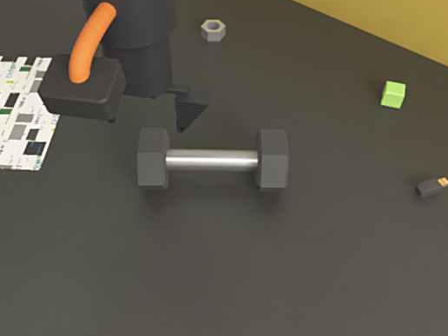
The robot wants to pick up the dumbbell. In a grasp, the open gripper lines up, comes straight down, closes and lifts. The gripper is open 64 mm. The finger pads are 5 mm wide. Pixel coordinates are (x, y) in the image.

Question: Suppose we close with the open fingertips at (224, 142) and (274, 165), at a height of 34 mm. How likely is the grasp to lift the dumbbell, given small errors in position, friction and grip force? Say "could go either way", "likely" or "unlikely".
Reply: unlikely
